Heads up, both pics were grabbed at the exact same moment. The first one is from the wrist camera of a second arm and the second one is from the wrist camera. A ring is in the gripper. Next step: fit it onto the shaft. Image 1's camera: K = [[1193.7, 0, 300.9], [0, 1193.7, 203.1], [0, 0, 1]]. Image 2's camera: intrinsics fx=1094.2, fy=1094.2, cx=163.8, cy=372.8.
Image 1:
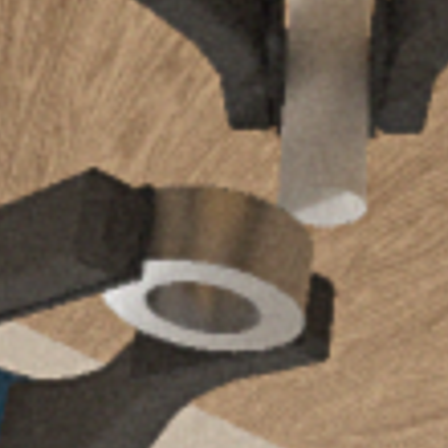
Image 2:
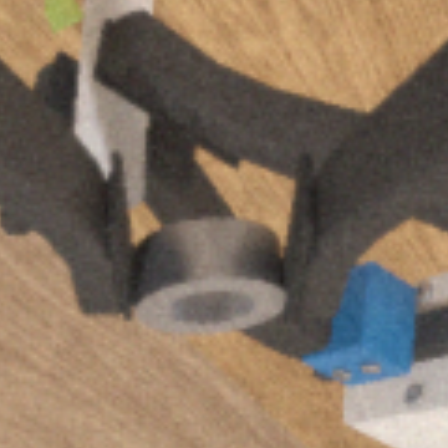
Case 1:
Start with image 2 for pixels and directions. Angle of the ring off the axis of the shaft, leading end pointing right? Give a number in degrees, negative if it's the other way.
-6.7

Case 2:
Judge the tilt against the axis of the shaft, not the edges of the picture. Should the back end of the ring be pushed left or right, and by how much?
Left, 6.7°
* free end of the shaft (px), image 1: (321, 206)
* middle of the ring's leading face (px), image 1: (217, 234)
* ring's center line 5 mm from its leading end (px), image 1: (210, 273)
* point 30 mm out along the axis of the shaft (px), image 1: (311, 445)
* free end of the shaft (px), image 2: (106, 195)
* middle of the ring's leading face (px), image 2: (205, 249)
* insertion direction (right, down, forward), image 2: [0.04, -0.96, 0.29]
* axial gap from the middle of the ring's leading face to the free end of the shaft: 9 mm
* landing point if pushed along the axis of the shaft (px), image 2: (207, 194)
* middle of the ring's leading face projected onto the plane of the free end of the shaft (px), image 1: (223, 164)

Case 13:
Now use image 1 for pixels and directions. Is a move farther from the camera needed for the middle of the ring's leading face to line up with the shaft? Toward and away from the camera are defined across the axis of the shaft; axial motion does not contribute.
yes

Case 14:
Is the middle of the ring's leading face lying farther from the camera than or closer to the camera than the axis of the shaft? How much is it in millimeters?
10 mm closer

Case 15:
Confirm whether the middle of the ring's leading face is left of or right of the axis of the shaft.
left
